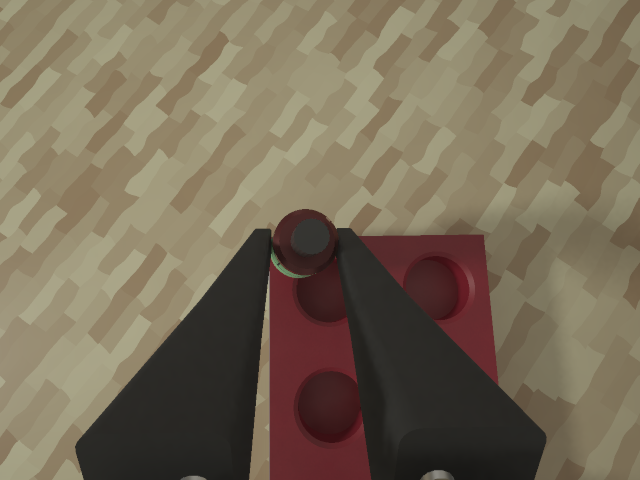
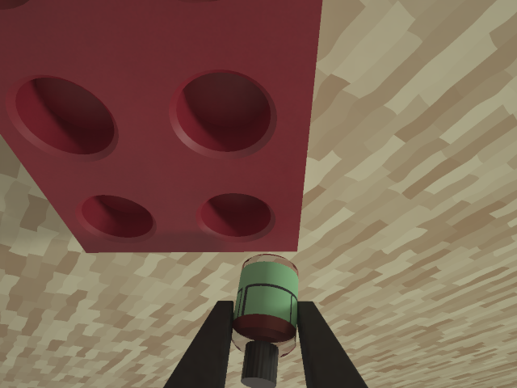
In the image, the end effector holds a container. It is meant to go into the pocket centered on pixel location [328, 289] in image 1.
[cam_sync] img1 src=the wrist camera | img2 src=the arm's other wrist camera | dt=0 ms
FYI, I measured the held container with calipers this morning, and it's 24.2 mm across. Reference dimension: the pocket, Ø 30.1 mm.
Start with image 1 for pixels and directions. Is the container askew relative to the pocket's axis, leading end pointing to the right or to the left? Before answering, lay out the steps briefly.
Leading end at [297, 250]
30 mm back along its center line: [305, 242]
If it were straight, that would be at [297, 238]
The difference has a component of 8.6 px to the right
At about 2.72 px/mm, that's 8.6 / 2.72 = 3.2 mm
Its tail end leans asin(3.2 / 30) = 6° that way, so its leading end points to the left
So: left

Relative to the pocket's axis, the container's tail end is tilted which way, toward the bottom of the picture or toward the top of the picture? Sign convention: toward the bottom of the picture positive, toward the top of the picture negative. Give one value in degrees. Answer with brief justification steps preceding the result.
Leading end at [297, 250]
30 mm back along its center line: [305, 242]
If it were straight, that would be at [297, 238]
The difference has a component of 3.9 px toward the bottom of the picture
At about 2.67 px/mm, that's 3.9 / 2.67 = 1.5 mm
Its tail end leans asin(1.5 / 30) = 3° that way, so its leading end points toward the top of the picture
So: 3

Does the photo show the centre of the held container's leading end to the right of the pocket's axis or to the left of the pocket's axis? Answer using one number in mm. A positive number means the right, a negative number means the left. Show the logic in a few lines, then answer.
Leading end at [297, 250], pocket at [328, 289]
Gap along the axis ≈ 13.5 mm
Pushed straight in, it lands at [297, 255]
Its miss has a component of 31.8 px to the left
Scale that way ≈ 2.15 px/mm
Offset = 31.8 / 2.15 = 14.8 mm
So: -14.8

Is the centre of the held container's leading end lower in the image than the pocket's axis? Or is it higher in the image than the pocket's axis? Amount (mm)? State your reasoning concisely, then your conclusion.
Leading end at [297, 250], pocket at [328, 289]
Gap along the axis ≈ 13.5 mm
Pushed straight in, it lands at [297, 255]
Its miss has a component of 34.1 px toward the top of the picture
Scale that way ≈ 2.15 px/mm
Offset = 34.1 / 2.15 = 15.9 mm
So: higher, 15.9 mm
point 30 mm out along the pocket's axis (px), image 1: [334, 284]
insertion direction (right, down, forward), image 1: [-0.03, 0.19, 0.98]
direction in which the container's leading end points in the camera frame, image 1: [-0.14, 0.14, 0.98]
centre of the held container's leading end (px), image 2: [270, 267]
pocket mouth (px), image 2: [235, 220]
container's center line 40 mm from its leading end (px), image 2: [260, 365]
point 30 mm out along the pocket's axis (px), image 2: [231, 285]
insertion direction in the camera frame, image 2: [0.02, -0.73, 0.68]
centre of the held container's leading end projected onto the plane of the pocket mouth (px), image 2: [269, 241]
